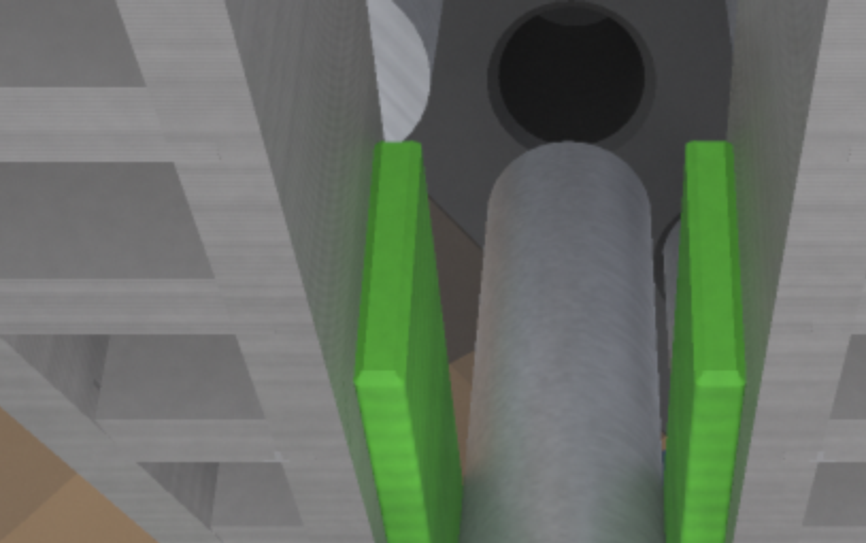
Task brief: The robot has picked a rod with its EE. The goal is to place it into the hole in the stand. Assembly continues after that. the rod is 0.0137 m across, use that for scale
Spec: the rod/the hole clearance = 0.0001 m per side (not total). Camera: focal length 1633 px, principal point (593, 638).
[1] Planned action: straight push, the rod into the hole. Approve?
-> Yes. It's lined up and straight, so guide it straight in.
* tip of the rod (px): (569, 217)
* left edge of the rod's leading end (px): (487, 214)
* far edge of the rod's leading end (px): (567, 287)
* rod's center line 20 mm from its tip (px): (566, 356)
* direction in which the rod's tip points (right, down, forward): [0.00, -0.71, 0.71]
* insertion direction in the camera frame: [0.00, -0.71, 0.71]
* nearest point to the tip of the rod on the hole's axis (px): (568, 217)
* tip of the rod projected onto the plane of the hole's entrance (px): (571, 83)
